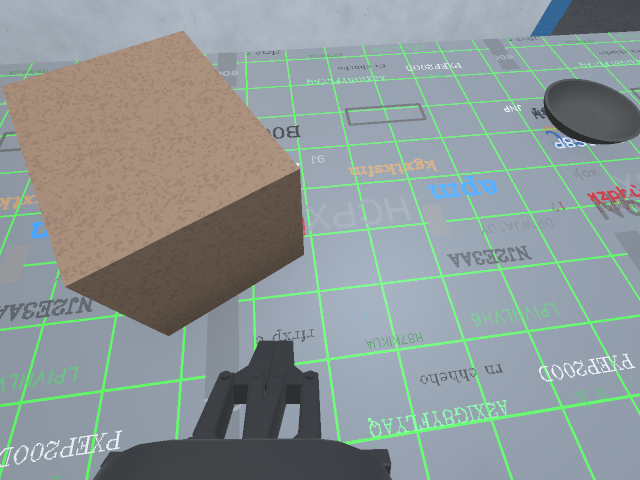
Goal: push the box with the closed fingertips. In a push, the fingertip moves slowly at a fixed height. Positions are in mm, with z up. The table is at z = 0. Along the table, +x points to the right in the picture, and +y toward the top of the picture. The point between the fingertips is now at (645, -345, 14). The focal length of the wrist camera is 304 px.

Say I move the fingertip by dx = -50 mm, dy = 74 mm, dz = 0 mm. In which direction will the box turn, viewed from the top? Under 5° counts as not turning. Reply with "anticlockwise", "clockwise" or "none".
none

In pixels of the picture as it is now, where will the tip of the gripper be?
(211, 236)

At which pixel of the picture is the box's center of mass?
(175, 183)

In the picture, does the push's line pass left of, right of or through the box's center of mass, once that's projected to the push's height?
Through it
